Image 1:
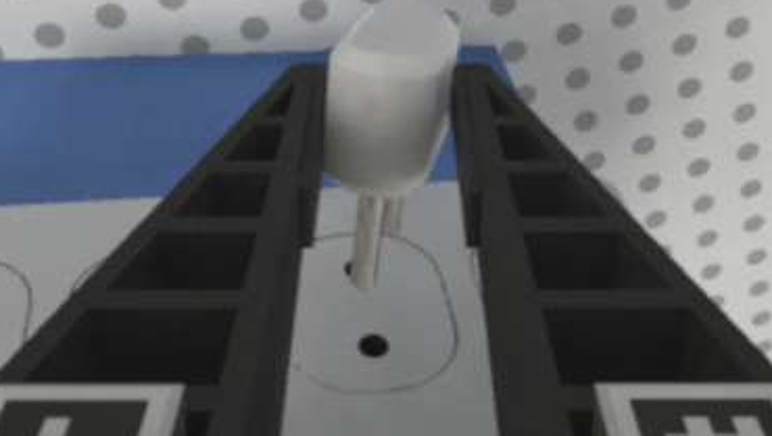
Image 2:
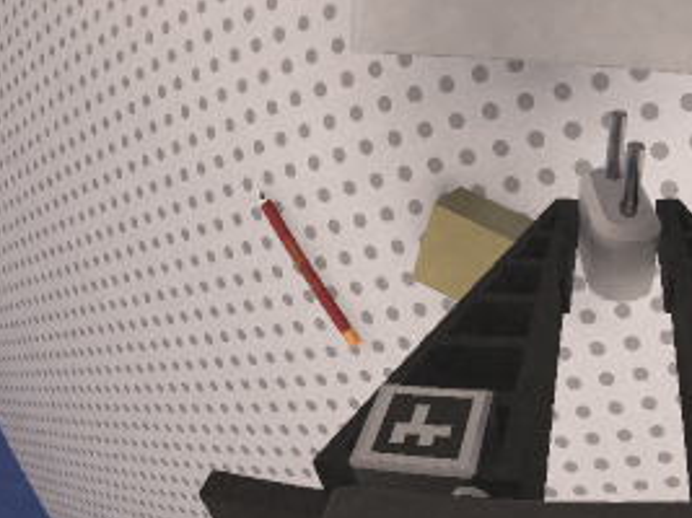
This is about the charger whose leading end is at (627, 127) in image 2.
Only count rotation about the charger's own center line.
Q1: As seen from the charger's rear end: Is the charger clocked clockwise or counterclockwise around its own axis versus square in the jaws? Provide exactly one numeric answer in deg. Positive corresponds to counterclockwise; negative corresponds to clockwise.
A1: -12
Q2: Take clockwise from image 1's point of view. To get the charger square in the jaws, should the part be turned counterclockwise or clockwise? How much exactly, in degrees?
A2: counterclockwise, 12°
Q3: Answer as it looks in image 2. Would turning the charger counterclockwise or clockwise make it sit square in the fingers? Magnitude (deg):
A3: clockwise, 12°
